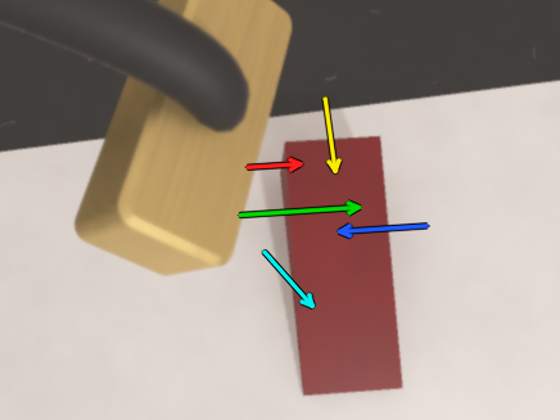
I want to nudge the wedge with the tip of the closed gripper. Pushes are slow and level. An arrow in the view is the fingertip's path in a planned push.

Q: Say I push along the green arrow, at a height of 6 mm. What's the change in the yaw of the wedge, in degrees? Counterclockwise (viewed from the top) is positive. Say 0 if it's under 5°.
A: -33
